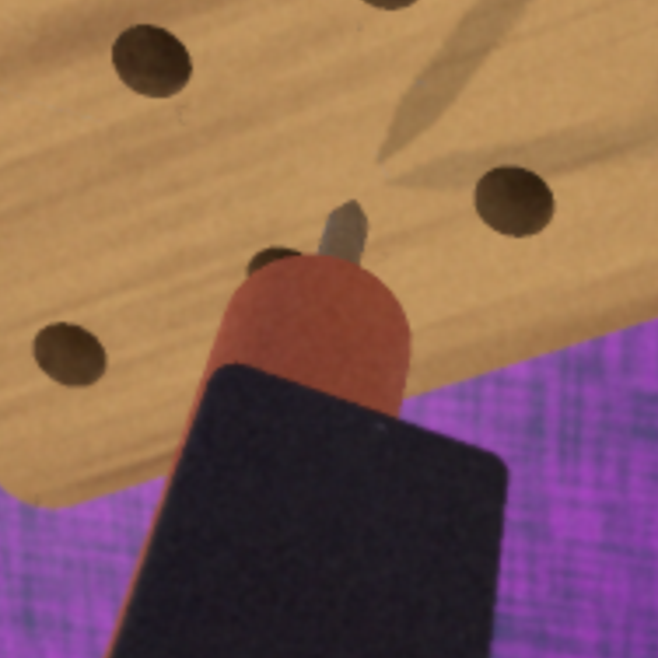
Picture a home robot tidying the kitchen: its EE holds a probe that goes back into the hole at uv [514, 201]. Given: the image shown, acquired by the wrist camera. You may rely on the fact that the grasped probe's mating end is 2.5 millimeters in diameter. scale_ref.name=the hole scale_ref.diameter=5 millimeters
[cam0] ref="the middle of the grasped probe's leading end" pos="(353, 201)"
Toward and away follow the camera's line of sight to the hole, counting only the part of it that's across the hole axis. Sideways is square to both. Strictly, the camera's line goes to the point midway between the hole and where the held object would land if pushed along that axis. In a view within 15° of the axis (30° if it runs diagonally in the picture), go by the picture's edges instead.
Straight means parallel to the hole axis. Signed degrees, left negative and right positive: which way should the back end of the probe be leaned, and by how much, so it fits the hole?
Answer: -5°
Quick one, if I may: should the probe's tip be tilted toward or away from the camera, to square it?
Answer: Toward
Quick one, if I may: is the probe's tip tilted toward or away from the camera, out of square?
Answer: Away
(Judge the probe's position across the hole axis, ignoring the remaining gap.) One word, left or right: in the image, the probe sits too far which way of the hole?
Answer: left
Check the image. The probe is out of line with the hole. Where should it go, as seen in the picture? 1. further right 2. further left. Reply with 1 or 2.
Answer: 1
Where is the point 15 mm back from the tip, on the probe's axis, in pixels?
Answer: (327, 300)
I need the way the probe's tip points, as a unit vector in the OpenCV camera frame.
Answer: [0.00, -0.37, 0.93]
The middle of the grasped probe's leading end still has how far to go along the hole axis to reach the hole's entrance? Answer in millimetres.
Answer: 2 mm
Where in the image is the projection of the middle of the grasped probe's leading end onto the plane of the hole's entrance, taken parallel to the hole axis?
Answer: (362, 185)
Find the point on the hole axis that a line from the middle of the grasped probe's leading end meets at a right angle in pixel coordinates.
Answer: (507, 218)
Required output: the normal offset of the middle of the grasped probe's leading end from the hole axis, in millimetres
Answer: 9 mm
